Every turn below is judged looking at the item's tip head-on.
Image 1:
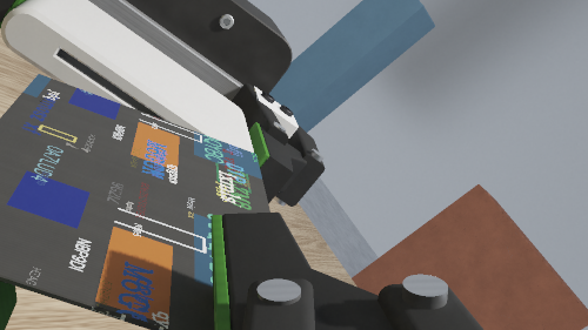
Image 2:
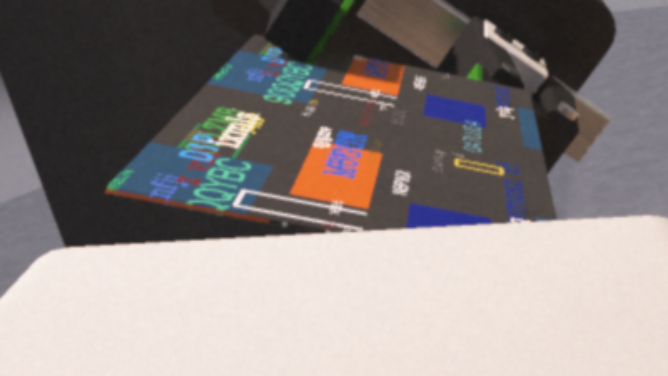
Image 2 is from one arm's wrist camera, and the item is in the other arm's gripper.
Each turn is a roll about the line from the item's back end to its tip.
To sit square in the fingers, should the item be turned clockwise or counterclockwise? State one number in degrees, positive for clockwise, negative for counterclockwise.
23
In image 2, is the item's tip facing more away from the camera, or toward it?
toward
